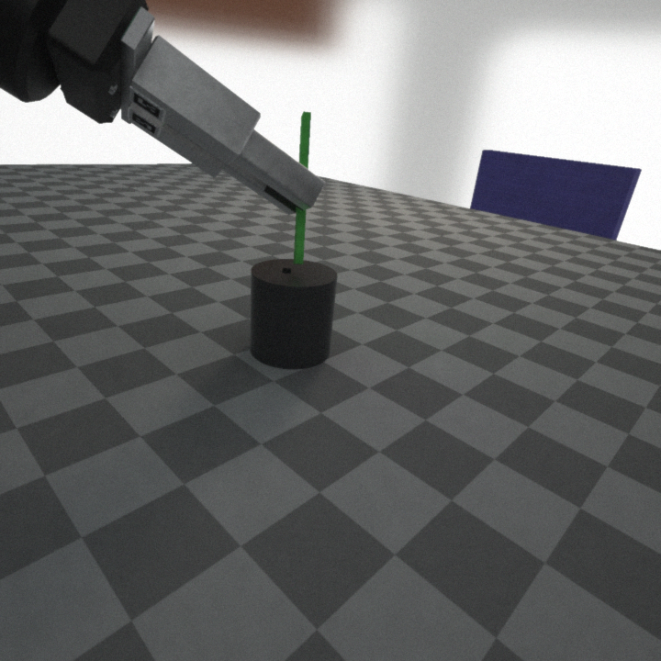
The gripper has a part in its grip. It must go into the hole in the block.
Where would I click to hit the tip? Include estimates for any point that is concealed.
x=298, y=263
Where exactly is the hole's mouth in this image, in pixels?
x=286, y=270
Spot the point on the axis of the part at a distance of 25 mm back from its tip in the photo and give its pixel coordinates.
x=300, y=219
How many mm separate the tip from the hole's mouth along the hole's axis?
5.1 mm
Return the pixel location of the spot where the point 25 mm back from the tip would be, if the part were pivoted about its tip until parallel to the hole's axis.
x=300, y=220
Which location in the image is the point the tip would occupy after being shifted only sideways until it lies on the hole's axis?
x=287, y=262
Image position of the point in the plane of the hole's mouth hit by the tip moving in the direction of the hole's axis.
x=297, y=272
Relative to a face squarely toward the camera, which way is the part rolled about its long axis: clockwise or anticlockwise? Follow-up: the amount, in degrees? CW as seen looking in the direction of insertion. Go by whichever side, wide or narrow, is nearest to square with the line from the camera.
Can't tell exactly from this view: probably between 8 deg clockwise and 21 deg anticlockwise. I'd look again from closer, or from another side.
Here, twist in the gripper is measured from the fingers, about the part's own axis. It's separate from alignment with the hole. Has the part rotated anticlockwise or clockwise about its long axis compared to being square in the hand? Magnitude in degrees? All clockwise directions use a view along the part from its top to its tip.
Hard to tell from this view: somewhere between 32 deg clockwise and 2 deg clockwise. A closer look or another angle would help.
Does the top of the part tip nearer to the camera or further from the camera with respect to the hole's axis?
further
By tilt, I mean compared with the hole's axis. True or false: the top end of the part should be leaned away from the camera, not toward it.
False
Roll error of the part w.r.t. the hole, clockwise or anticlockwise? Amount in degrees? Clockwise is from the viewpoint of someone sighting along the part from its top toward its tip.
Hard to tell from this view: somewhere between 19 deg clockwise and 10 deg anticlockwise. I'd look again from closer, or from another side.
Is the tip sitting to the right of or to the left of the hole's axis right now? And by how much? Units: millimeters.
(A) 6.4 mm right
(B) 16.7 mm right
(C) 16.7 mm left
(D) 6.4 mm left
A
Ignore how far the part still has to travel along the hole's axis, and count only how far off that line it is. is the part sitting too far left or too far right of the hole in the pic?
too far right
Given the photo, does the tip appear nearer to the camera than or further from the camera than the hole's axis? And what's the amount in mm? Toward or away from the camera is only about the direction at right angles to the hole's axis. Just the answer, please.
nearer, 1.4 mm
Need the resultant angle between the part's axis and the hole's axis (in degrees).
19 deg
